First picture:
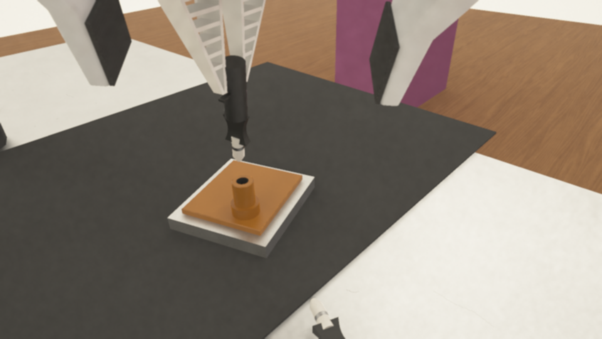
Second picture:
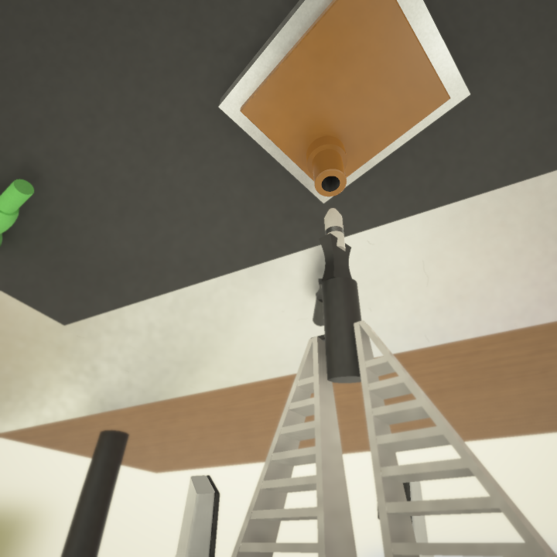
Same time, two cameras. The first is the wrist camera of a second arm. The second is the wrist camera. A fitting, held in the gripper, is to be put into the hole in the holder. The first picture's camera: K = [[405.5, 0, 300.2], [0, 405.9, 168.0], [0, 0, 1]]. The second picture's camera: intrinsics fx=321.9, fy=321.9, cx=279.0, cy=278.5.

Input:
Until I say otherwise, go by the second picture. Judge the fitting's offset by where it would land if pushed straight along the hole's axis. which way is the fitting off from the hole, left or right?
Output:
left
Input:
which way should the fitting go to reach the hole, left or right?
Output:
right
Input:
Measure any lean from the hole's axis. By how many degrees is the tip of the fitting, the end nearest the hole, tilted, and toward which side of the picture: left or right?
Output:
3° to the right
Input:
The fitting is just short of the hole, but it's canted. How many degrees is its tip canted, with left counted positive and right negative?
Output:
-3°
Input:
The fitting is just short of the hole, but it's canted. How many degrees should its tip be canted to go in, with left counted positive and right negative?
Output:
+3°
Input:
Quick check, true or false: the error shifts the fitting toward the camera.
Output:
False
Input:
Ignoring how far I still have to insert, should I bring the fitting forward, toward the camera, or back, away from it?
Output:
I should bring it forward.
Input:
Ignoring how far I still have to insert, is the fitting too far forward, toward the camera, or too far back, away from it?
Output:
It's too far back.
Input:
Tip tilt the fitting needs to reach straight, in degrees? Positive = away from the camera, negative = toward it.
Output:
+13°
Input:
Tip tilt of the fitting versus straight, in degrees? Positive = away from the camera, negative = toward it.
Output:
-13°
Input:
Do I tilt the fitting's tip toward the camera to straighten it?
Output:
No.
